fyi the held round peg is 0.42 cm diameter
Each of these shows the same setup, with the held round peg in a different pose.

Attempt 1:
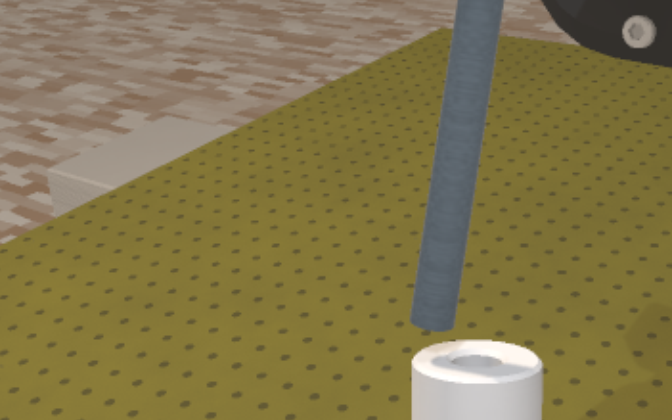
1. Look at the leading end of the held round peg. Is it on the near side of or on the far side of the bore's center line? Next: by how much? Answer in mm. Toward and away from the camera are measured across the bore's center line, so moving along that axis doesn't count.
near side, 0.2 mm
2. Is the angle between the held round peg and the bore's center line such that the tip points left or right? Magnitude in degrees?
left, 8.0°
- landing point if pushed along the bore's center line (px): (431, 357)
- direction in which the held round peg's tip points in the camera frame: [-0.15, 0.98, 0.09]

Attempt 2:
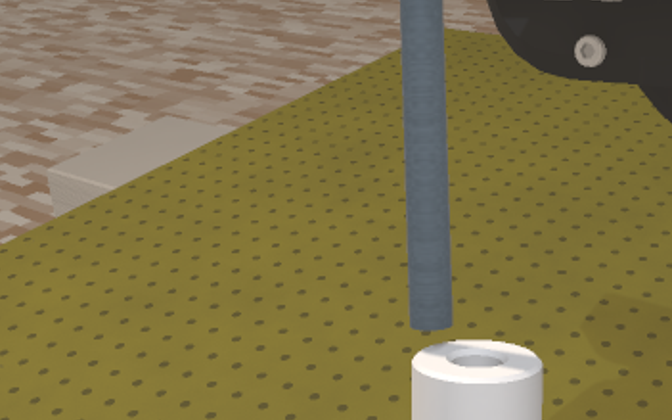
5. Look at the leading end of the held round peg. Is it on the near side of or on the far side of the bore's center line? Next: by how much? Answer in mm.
far side, 3.1 mm
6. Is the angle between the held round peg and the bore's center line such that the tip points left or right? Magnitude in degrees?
right, 2.4°
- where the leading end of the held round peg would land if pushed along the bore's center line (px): (431, 347)
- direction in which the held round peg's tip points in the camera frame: [0.03, 1.00, -0.03]

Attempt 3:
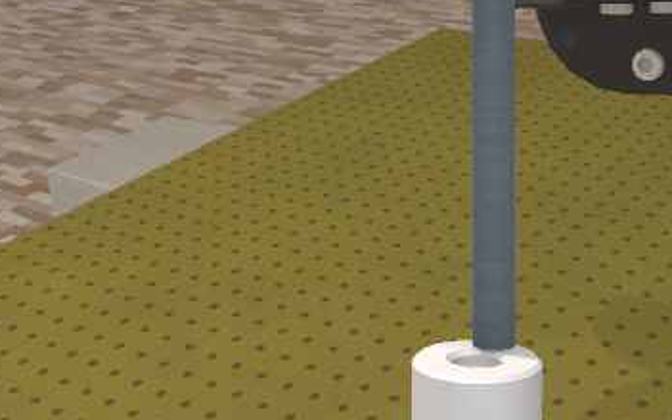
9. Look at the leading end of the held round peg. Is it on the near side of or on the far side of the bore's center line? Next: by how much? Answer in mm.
far side, 3.8 mm
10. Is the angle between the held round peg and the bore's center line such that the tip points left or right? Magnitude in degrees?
right, 0.6°
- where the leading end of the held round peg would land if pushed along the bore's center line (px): (494, 345)
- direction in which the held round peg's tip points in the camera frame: [0.00, 1.00, -0.02]

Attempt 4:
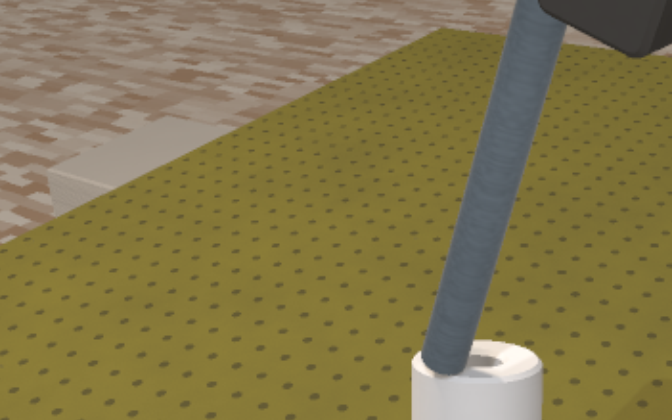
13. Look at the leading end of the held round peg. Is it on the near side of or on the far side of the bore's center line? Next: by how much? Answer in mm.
near side, 3.9 mm
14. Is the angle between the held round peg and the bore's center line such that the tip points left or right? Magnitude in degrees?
left, 12.2°
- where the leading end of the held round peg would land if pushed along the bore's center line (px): (443, 370)
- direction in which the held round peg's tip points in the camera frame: [-0.21, 0.88, 0.42]

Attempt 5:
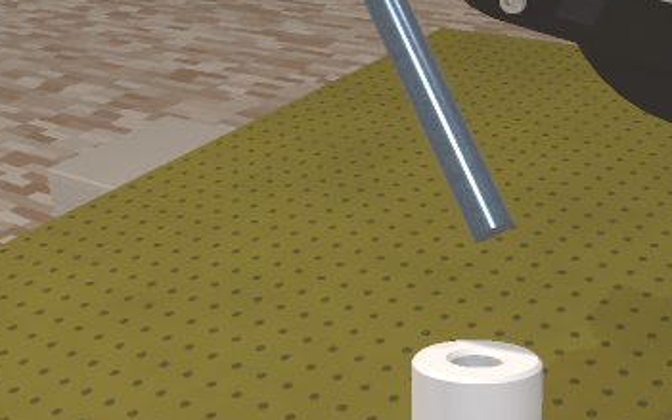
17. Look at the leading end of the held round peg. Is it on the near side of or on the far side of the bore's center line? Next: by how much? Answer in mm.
far side, 1.8 mm
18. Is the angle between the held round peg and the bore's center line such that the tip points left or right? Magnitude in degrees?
right, 25.5°
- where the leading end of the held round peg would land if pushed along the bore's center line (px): (493, 352)
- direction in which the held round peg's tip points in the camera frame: [0.41, 0.83, -0.37]

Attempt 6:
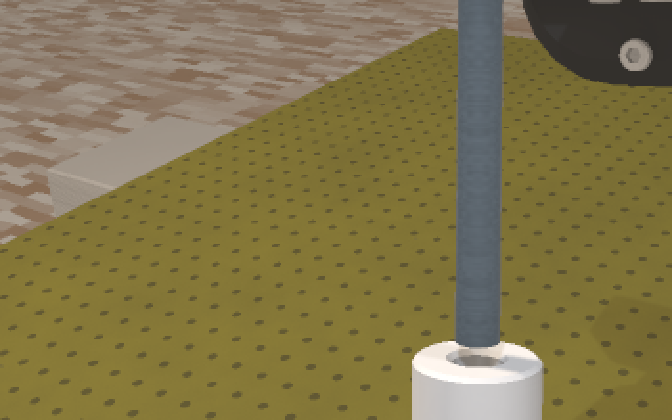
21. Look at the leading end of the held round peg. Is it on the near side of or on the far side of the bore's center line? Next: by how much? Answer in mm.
0.0 mm
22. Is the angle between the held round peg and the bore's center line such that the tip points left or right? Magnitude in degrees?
0.0°
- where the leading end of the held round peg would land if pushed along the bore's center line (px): (477, 357)
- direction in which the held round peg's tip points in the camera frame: [-0.01, 1.00, -0.01]

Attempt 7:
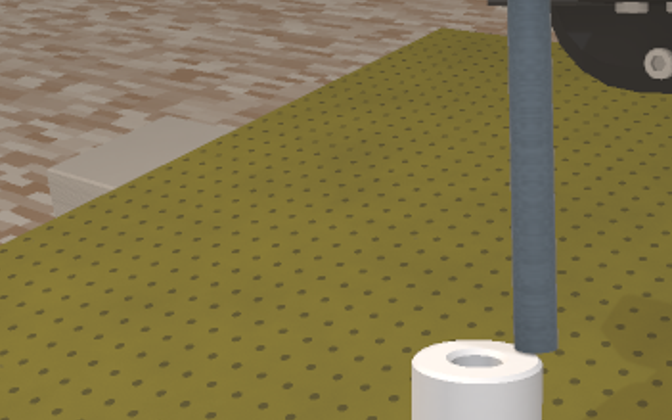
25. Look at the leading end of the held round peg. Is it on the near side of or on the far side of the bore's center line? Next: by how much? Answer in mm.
far side, 3.0 mm
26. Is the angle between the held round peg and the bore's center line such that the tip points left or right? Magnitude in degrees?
right, 1.7°
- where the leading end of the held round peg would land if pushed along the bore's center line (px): (535, 349)
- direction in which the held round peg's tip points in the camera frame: [0.02, 1.00, -0.03]

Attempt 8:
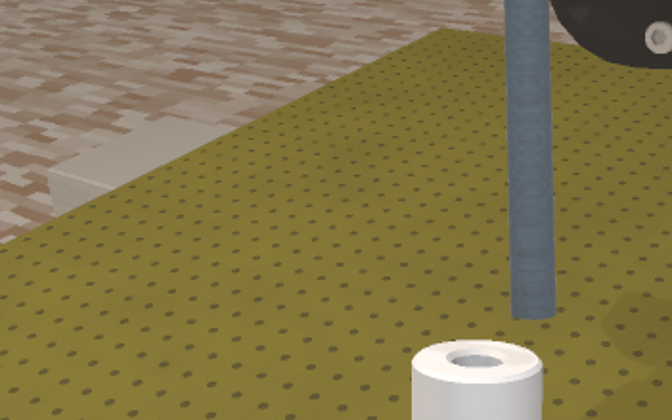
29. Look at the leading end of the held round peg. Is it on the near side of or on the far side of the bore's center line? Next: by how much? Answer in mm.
near side, 0.6 mm
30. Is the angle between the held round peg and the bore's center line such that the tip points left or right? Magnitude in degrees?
right, 1.8°
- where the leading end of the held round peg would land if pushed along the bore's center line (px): (533, 361)
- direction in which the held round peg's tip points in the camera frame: [0.02, 1.00, -0.03]
